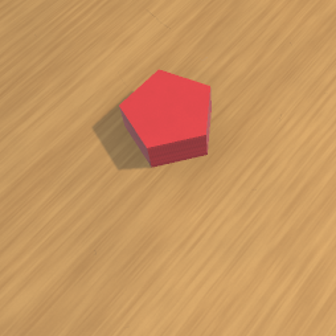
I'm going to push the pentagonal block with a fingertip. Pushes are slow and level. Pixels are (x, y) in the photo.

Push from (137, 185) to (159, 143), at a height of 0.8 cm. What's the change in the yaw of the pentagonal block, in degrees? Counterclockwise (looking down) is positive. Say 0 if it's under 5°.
0
